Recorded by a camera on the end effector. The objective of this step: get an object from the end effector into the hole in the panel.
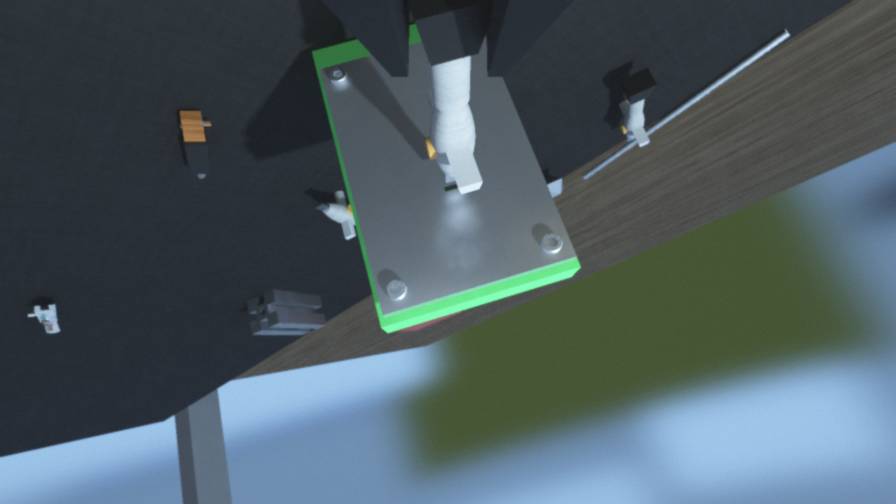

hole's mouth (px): [453, 186]

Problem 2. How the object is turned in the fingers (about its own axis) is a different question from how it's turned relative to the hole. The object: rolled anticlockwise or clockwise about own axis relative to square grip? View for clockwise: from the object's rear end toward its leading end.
anticlockwise

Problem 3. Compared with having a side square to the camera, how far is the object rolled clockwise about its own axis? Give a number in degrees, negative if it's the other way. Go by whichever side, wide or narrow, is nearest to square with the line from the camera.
-15.1

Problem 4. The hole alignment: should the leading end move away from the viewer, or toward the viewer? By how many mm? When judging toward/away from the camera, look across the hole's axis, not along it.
0 mm
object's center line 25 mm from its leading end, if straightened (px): [451, 129]
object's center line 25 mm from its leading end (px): [452, 129]
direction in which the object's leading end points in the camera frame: [0.03, 0.31, 0.95]
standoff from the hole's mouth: 4 mm
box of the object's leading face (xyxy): [444, 174, 463, 183]
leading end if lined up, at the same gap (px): [453, 179]
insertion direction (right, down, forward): [0.03, 0.31, 0.95]
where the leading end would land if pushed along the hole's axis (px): [454, 185]
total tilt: 0.2 deg
